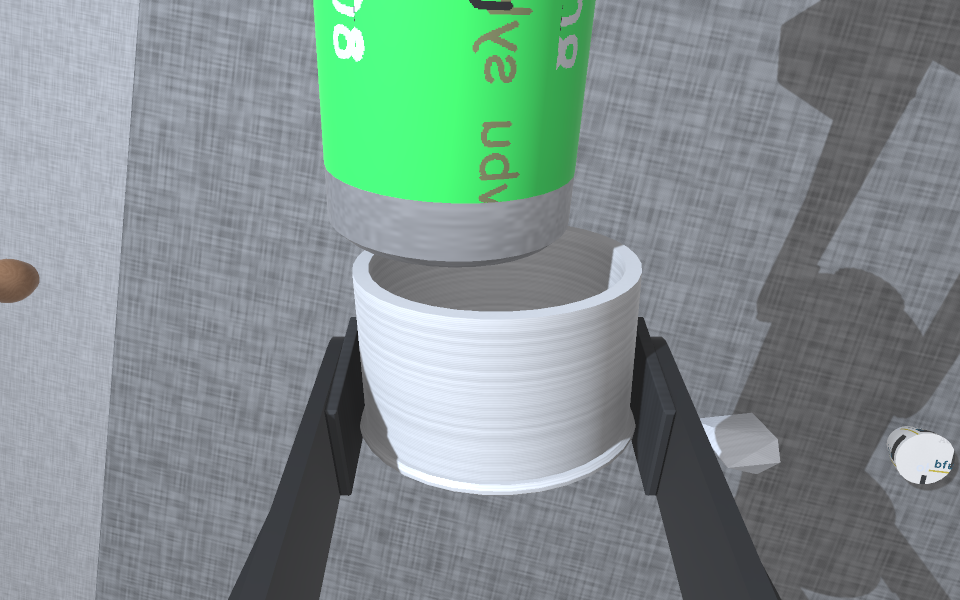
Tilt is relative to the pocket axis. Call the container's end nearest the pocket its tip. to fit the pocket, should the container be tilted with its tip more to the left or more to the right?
right

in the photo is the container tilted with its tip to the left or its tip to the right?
left

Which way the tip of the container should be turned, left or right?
It should be turned to the right.

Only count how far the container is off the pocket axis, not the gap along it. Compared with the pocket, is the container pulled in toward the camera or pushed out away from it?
Pushed out

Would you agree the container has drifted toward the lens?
No

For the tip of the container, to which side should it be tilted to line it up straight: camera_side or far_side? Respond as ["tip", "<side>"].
["tip", "camera_side"]

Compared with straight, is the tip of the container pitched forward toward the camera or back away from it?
The tip is pitched back away from the camera.

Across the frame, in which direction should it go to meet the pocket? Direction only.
right

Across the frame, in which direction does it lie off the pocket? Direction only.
left

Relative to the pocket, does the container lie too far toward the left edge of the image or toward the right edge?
It lies too far toward the left edge.
